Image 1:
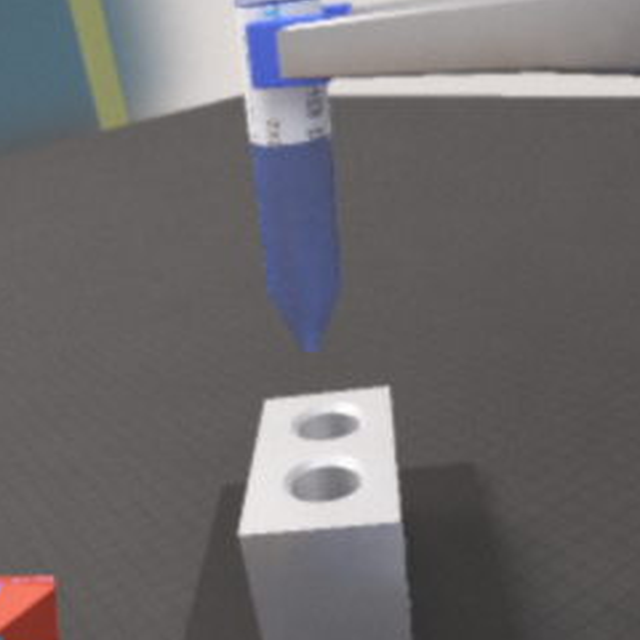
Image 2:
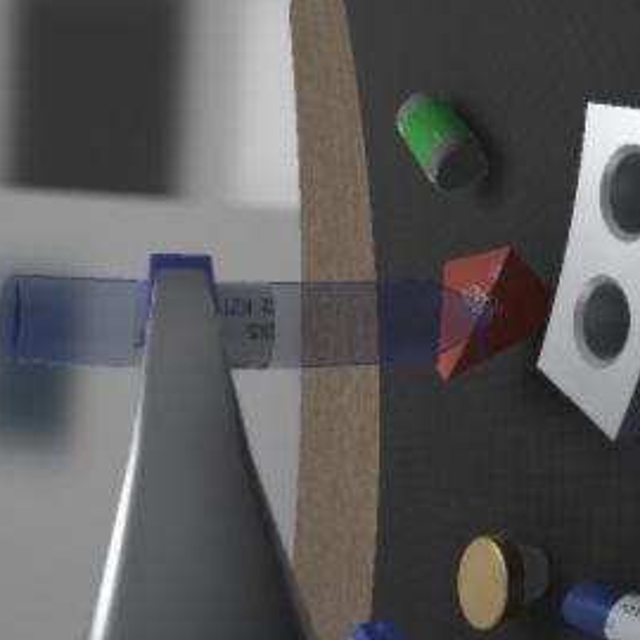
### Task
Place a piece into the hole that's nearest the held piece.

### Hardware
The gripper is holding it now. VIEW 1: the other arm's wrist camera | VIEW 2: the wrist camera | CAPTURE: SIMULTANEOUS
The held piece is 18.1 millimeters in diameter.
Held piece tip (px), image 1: [309, 348]
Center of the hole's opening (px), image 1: [324, 478]
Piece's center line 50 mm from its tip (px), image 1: [291, 148]
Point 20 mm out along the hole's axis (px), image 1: [315, 416]
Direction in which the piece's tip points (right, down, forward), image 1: [0.11, 0.83, 0.54]
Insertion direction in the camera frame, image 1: [0.17, 0.84, 0.52]
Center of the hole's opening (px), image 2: [600, 321]
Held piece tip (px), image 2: [487, 315]
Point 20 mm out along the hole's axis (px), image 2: [542, 326]
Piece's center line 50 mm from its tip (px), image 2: [279, 325]
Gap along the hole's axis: 37.9 mm
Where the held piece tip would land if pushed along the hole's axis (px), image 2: [605, 309]
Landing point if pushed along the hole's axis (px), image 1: [328, 471]
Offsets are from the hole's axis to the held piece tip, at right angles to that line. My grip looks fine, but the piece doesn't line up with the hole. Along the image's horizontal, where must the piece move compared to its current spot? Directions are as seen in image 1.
To the left of it.
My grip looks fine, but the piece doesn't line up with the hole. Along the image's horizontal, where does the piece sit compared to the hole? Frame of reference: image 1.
To the right of it.
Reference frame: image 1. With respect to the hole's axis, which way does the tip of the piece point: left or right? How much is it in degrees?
Left, 3°
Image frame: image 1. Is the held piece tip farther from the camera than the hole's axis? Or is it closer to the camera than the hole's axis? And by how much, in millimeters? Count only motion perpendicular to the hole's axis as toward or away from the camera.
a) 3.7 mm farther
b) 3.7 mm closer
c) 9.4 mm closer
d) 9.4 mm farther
a
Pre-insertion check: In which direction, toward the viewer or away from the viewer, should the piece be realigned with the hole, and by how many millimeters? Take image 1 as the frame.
Toward the viewer, 3.7 mm
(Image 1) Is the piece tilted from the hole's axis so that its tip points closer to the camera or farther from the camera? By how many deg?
Farther, 2°
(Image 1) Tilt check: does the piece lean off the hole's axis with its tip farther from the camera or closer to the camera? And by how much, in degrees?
Farther, 2°
